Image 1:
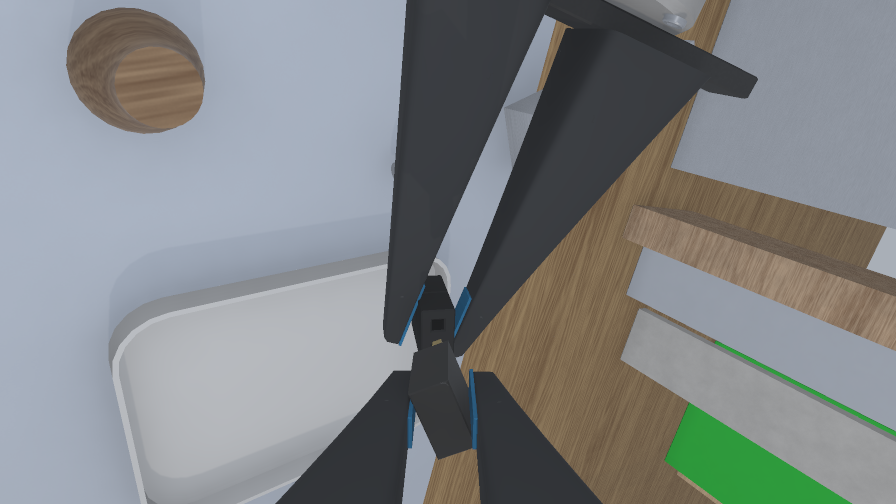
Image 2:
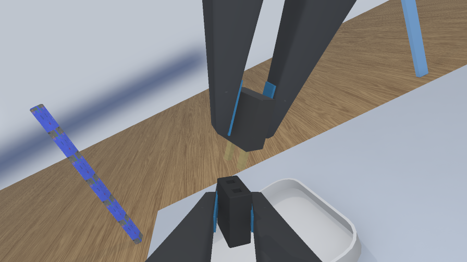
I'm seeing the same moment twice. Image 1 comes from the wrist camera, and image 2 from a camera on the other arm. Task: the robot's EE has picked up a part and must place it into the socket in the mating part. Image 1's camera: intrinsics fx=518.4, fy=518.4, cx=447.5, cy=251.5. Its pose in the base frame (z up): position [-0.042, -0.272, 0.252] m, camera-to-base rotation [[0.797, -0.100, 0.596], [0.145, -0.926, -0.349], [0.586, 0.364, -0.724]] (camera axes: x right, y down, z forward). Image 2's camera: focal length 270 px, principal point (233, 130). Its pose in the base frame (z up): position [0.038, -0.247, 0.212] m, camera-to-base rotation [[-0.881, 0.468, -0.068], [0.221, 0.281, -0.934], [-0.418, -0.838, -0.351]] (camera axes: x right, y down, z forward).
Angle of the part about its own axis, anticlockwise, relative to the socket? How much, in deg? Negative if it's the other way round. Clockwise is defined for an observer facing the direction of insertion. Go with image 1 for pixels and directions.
+22

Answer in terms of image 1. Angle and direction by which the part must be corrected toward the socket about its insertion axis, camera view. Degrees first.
22° clockwise

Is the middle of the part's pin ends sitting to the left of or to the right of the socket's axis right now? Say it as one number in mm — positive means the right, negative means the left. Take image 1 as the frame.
0

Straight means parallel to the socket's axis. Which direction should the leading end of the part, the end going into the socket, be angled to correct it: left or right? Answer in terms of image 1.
left

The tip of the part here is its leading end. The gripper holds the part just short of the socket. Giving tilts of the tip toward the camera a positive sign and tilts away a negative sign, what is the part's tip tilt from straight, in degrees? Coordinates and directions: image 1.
-10°

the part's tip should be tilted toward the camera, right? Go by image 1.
yes

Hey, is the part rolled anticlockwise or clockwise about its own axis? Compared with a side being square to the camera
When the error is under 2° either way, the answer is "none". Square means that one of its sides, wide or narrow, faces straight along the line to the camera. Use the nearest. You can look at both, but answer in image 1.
Anticlockwise

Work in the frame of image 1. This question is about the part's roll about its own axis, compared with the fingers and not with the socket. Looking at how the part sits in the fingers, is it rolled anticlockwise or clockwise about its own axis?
Anticlockwise
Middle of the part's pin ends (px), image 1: (443, 357)
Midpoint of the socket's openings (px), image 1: (438, 337)
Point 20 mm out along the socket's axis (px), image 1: (451, 380)
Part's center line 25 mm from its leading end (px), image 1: (443, 409)
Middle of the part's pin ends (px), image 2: (234, 163)
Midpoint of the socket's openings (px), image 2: (233, 185)
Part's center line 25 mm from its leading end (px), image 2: (248, 105)
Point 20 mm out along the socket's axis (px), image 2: (234, 139)
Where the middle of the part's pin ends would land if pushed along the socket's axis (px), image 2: (233, 185)
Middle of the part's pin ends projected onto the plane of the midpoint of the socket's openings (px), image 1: (437, 337)
